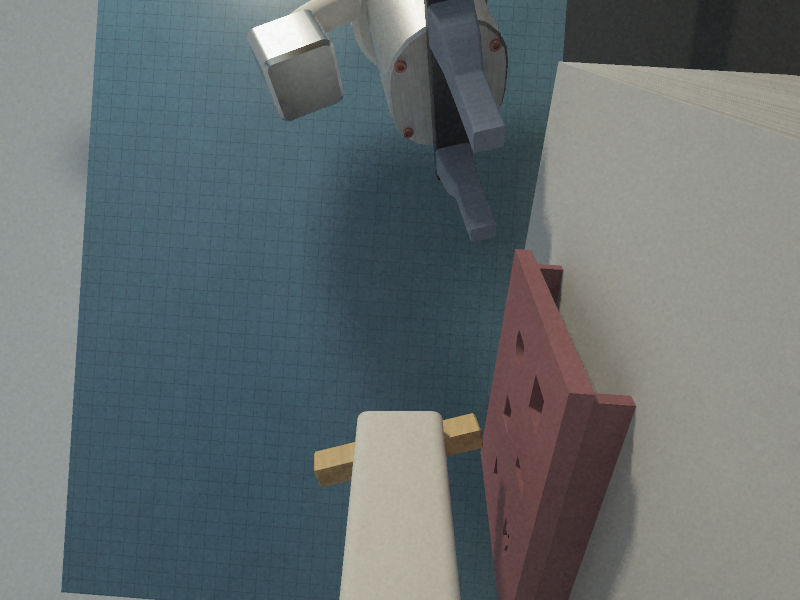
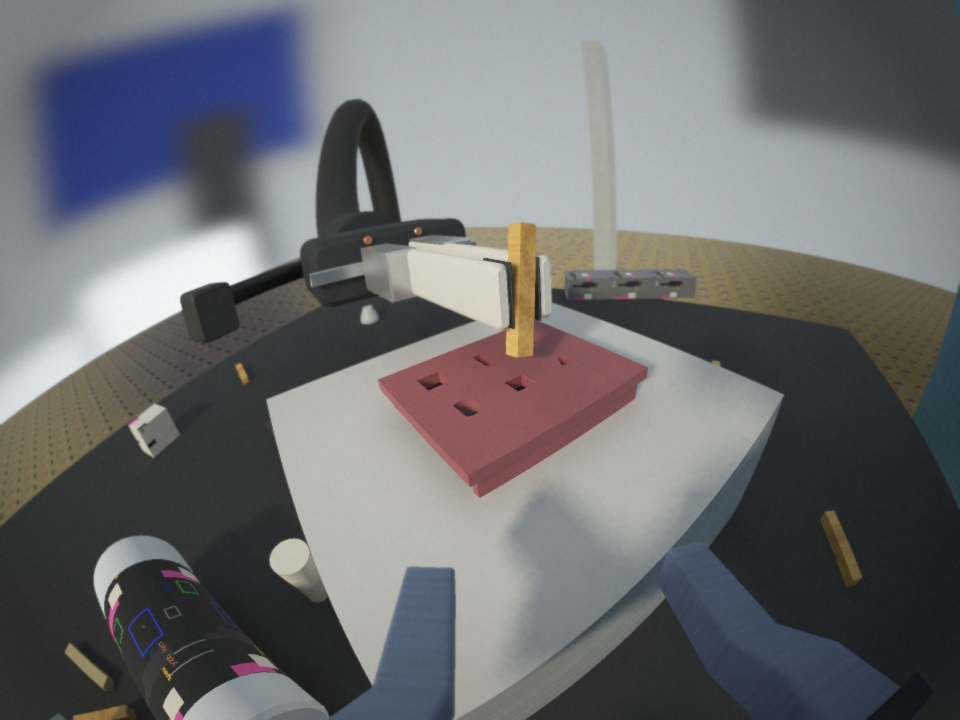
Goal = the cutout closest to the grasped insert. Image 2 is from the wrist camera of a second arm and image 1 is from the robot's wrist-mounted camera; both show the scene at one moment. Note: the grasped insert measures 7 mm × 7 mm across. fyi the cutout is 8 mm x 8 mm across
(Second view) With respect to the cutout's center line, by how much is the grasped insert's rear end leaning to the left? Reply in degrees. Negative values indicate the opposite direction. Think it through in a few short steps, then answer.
Tip at (519, 355)
30 mm back along its center line: (521, 273)
If it were straight, that would be at (514, 276)
The difference has a component of 7.6 px to the right
At about 2.9 px/mm, that's 7.6 / 2.9 = 2.6 mm
Its rear end leans asin(2.6 / 30) = 5° that way, so its tip points to the left
Answer: -5
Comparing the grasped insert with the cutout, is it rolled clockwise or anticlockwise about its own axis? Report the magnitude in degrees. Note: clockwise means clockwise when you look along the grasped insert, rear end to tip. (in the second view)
clockwise, 2°
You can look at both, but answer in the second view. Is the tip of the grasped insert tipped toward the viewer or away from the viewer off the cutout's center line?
toward
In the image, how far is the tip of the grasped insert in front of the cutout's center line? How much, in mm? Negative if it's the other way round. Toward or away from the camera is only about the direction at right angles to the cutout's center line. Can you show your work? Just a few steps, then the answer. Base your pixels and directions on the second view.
The second view: tip at (519, 355), cutout at (520, 382)
The first view: tip at (479, 429), cutout at (507, 412)
Let g be the gap along the axis, d the offset away from the second view's camera, and s the offset to the right in the second view
s ≈ 0.2 mm
In the second view it looks 9.7 mm out along the axis: 0.85 g + 0.53 d = 9.7
In the first view it looks 5.4 mm across the axis (down is positive): 0.98 d + 0.2 s = 5.4
Solving: g = 8.0 mm, d = 5.5 mm
Answer: -5.5
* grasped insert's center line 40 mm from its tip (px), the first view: (343, 463)
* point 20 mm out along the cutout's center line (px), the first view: (438, 407)
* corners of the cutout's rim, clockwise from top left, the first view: (507, 393), (511, 411), (506, 432), (503, 414)
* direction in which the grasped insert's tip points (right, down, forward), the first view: [0.97, -0.24, 0.01]
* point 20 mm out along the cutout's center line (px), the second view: (517, 332)
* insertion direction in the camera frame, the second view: [0.10, 0.88, 0.47]
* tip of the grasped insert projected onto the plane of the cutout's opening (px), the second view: (520, 374)
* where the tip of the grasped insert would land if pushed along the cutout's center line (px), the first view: (507, 431)
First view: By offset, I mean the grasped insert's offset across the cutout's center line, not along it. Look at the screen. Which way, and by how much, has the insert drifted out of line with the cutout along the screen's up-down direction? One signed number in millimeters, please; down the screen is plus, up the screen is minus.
+5.4 mm
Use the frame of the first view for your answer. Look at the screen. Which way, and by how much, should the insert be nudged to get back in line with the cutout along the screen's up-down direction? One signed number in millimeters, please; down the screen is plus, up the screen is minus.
-5.4 mm
